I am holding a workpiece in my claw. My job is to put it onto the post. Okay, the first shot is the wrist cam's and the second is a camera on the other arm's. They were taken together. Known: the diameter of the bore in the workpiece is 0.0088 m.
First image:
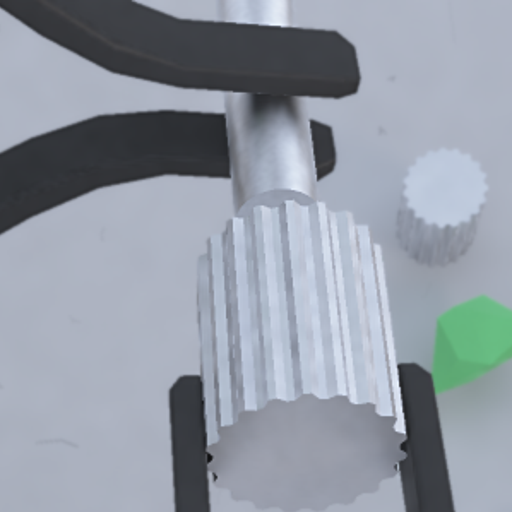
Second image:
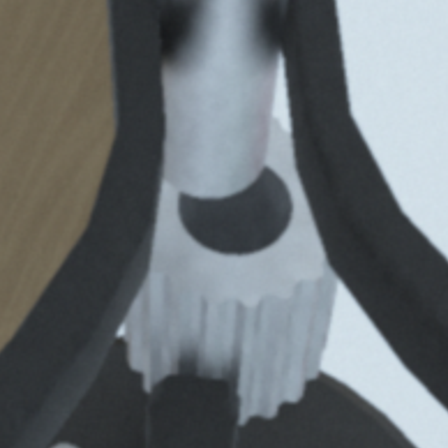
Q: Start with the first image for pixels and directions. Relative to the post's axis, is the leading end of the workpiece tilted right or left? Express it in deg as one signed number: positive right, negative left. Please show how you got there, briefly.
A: Leading end at [288, 270]
20 mm back along its center line: [304, 443]
If it were straight, that would be at [308, 445]
The difference has a component of 3.4 px left
At about 11.58 px/mm, that's 3.4 / 11.58 = 0.3 mm
Its tail end leans asin(0.3 / 20) = 1° that way, so its leading end points right
So: +1
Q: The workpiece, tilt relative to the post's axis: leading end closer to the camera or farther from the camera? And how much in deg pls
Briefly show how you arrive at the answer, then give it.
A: If it were straight, the workpiece would be seen about 48° from end-on
It's seen about 47° from end-on
Its tail end leans 48 - 47 = 1° closer to the camera, so its leading end points farther from the camera
So: Farther, 1 degree
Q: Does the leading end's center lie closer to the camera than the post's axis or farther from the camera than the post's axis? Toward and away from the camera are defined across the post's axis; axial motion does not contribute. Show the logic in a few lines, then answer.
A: The first image: leading end at [288, 270], post at [278, 221]
The second image: leading end at [235, 205], post at [208, 147]
Let g be the gap along the axis, d the offset away from the first image's camera, and s the offset to the right in the first image
s ≈ 0.5 mm
In the first image it looks 4.5 mm out along the axis: 0.72 g + 0.69 d = 4.5
In the second image it looks 2.4 mm across the axis (right is positive): -0.99 d + 0.12 s = 2.4
Solving: g = 8.5 mm, d = -2.4 mm
So: Closer
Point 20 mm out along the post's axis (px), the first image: [296, 384]
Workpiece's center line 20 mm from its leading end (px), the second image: [225, 325]
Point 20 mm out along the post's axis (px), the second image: [197, 275]
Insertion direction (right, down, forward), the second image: [-0.02, -0.50, -0.87]
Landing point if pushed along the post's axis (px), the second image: [241, 147]
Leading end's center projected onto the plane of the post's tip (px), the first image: [281, 203]
